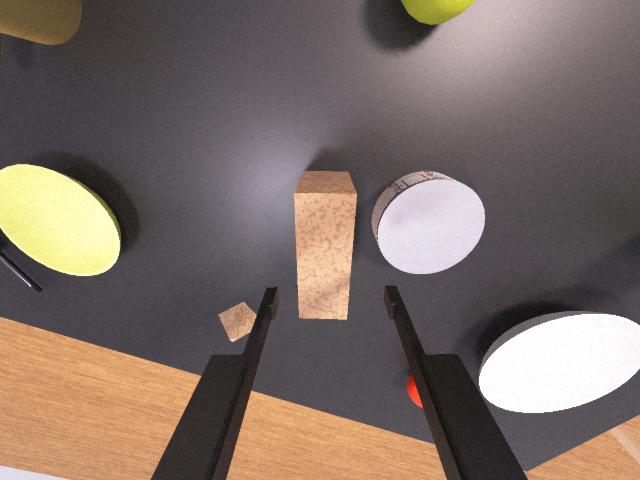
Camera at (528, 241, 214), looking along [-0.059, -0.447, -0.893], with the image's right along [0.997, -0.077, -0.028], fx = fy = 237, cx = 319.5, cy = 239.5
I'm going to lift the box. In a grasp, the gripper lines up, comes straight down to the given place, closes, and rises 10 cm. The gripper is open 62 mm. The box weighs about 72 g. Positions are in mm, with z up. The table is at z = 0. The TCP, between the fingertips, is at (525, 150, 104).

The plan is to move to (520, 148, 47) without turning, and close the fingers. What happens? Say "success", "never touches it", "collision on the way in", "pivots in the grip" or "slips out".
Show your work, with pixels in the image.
Open fingertips: (286, 251) and (362, 249)
Their height above the table: 47 mm
Way in: clear.
The fingers overlap it by 24 mm from their tips.
Width at the pads: 38 mm
Once gripped, the pads press on it head-on.
Weight: about 72 g
Center of mass: (324, 241), 2 mm horizontally from the middle of where it's gripped
The pads can hold that.
Answer: success

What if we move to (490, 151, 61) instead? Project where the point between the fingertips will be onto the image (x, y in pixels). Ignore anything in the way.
(284, 257)

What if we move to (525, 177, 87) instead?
(328, 239)
